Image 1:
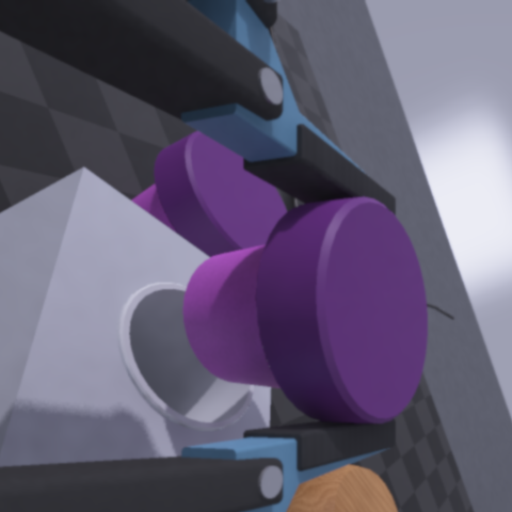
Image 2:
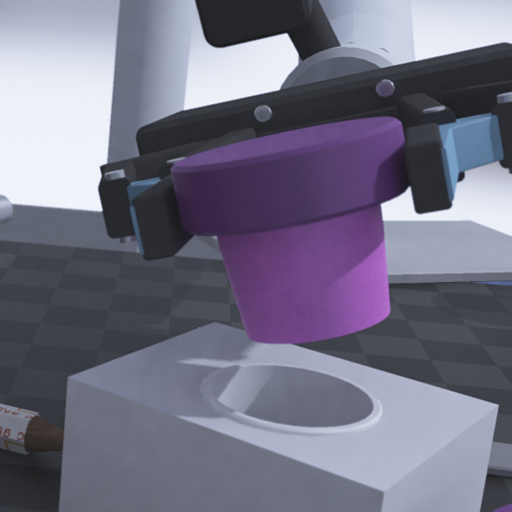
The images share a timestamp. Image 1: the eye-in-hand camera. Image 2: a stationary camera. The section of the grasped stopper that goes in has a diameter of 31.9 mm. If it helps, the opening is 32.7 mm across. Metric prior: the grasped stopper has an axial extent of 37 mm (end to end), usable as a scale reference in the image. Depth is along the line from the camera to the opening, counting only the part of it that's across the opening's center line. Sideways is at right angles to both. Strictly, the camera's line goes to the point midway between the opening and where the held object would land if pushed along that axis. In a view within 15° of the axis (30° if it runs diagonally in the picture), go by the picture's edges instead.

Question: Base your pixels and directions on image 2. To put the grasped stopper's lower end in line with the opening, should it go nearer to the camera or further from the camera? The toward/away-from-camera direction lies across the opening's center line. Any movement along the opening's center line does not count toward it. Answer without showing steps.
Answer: Nearer
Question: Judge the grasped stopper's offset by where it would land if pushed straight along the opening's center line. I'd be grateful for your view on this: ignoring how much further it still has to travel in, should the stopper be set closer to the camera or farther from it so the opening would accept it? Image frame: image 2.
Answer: closer
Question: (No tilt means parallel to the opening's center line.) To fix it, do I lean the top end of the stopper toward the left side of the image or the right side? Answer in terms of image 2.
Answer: Right side
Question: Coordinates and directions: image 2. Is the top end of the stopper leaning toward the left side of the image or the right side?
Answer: Left side
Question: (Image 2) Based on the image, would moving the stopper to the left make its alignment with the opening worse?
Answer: No
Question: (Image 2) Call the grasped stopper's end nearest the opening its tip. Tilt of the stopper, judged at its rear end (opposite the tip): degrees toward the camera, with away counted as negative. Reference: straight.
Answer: -2°
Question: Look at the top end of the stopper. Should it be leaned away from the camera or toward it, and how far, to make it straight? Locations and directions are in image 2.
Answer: Toward the camera, 2 degrees
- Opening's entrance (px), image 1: x=197, y=355
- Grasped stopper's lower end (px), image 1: x=237, y=319
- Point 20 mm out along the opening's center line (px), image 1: x=267, y=327
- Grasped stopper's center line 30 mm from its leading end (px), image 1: x=358, y=314
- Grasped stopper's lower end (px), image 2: x=317, y=321
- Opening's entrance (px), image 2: x=290, y=394
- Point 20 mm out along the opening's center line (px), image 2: x=302, y=298
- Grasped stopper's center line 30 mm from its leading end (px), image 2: x=288, y=174
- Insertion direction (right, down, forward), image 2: [-0.07, 0.96, 0.27]
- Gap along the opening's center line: 15.0 mm
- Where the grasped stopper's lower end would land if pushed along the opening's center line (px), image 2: x=308, y=392
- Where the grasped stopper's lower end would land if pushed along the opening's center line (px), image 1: x=185, y=341
